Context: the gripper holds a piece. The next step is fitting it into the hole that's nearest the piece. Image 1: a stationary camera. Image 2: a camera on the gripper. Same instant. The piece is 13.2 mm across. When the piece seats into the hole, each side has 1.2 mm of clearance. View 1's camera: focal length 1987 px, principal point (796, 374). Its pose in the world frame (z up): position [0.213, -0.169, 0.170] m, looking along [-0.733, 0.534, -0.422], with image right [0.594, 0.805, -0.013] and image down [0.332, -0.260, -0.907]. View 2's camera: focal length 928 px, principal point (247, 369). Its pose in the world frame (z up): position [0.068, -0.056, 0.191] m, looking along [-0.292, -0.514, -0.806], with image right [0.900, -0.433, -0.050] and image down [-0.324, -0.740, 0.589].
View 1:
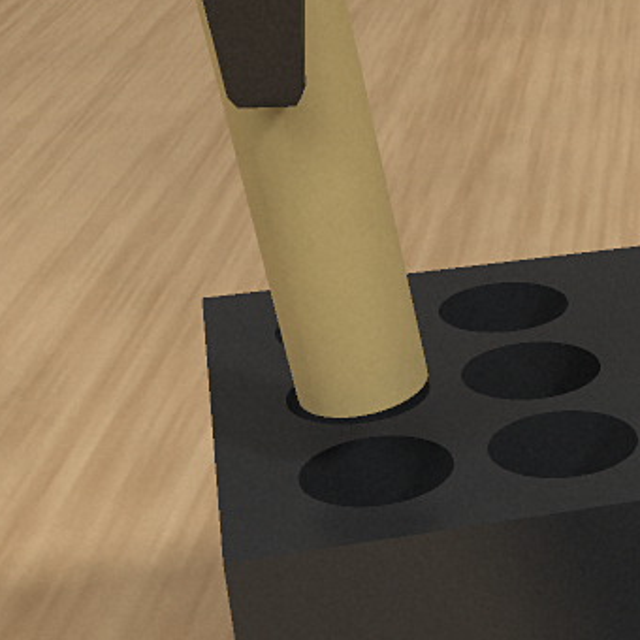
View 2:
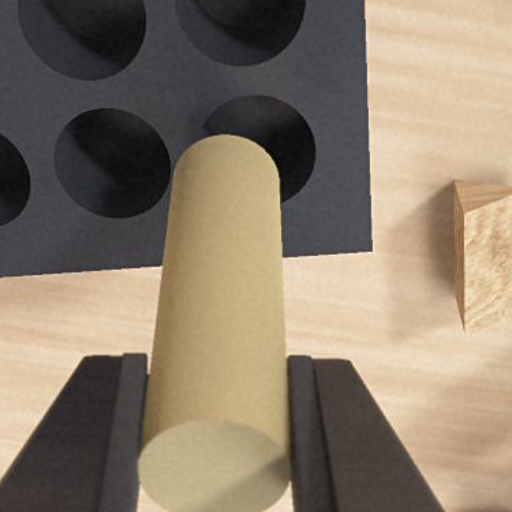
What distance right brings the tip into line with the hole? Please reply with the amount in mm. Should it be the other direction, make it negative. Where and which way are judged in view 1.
+0.4
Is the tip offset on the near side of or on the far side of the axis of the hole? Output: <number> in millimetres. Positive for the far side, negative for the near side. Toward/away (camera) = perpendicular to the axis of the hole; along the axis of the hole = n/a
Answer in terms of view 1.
+3.4
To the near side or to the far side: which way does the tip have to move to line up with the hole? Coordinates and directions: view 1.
near side
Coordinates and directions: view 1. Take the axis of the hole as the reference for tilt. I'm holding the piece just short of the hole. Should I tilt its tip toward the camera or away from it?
Toward the camera.
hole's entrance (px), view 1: (376, 470)
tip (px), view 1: (363, 385)
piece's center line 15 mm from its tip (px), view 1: (331, 251)
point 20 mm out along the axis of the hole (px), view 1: (355, 288)
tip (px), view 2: (226, 183)
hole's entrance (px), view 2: (256, 153)
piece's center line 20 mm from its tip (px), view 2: (222, 279)
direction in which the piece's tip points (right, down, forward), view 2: [0.00, -0.67, 0.74]
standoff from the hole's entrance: 8.1 mm
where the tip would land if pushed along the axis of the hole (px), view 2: (230, 157)
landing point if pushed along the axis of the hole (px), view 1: (371, 455)
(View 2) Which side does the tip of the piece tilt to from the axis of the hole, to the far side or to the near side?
near side
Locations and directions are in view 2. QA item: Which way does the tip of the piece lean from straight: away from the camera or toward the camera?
The tip leans 5° toward the camera.
